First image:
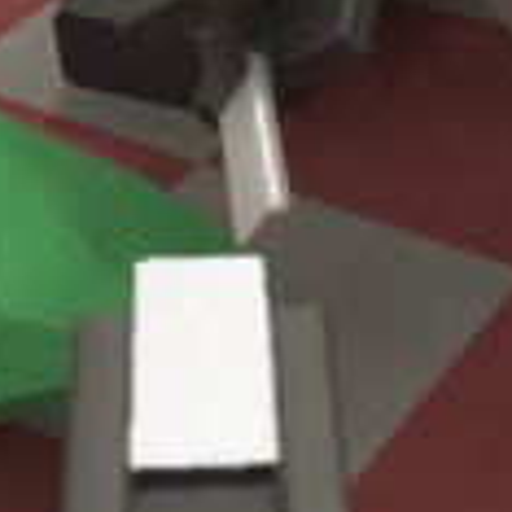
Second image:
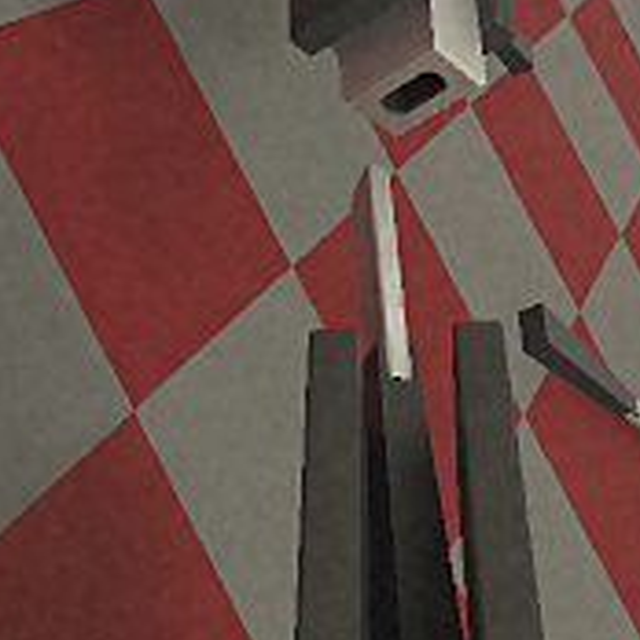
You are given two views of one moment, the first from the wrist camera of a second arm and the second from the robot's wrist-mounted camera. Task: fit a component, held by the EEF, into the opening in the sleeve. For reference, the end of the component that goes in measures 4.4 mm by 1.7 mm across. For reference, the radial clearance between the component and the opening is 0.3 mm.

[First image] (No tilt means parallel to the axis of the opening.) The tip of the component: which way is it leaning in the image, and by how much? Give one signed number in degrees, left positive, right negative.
-3°
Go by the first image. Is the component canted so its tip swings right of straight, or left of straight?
Right
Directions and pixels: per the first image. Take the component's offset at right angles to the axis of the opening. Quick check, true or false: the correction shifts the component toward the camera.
True
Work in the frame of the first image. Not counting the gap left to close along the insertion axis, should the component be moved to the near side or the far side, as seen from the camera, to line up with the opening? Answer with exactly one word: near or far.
near
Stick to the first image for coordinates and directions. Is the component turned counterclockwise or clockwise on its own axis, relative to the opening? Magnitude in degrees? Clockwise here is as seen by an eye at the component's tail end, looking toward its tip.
counterclockwise, 33 deg
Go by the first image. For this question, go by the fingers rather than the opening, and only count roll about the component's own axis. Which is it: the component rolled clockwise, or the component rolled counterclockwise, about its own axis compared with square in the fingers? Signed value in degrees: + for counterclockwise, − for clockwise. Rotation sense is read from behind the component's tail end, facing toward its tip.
-20
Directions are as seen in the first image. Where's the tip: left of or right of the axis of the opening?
right
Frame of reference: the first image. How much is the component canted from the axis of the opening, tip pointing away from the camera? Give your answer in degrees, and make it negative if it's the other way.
0
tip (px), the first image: (265, 232)
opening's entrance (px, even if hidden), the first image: (201, 323)
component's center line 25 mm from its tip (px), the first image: (230, 17)
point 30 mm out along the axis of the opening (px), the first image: (194, 35)
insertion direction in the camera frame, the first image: [0.04, 0.40, -0.91]
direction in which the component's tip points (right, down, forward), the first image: [0.09, 0.41, -0.91]
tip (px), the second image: (369, 180)
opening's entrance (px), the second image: (413, 93)
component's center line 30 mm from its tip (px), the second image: (411, 606)
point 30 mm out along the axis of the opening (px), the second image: (445, 449)
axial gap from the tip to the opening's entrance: 10.0 mm
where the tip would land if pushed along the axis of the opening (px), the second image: (363, 78)
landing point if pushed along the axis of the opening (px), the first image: (274, 346)
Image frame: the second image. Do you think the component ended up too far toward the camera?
Yes
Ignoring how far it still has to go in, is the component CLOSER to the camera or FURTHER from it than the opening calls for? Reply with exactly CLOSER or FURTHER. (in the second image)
CLOSER
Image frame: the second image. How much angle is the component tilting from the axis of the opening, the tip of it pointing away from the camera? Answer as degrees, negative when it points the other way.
-2
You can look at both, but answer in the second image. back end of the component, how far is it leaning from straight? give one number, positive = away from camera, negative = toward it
+2°
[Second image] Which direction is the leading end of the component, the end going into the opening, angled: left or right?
left
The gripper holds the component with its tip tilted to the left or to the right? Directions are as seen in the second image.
The tip is tilted to the left.
